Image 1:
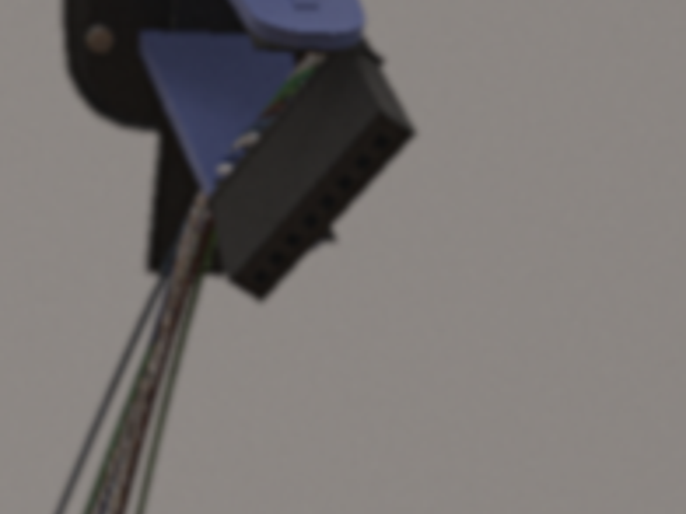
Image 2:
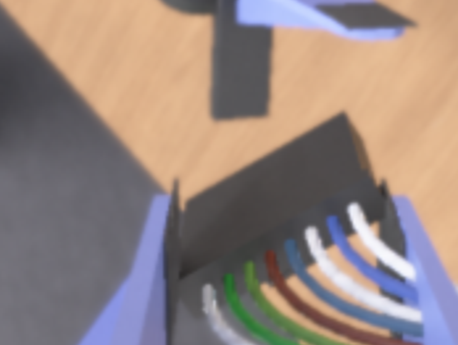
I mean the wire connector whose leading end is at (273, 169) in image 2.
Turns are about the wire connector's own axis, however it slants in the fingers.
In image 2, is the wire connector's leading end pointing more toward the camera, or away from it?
away

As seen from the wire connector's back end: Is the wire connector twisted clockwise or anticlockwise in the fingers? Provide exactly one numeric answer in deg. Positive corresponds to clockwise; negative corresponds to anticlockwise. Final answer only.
-32

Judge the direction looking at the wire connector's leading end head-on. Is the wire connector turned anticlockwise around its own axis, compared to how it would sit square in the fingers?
no
